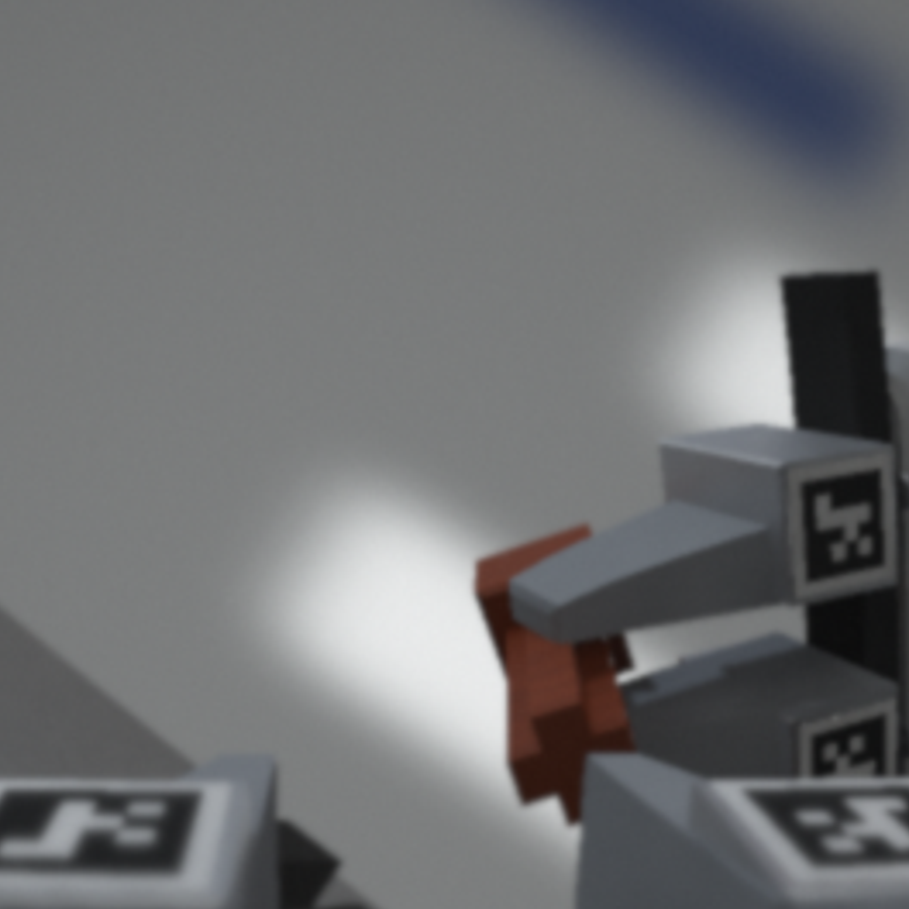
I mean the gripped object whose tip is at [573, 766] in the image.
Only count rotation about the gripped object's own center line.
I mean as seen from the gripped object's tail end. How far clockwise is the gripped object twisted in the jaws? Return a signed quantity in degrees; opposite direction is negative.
12
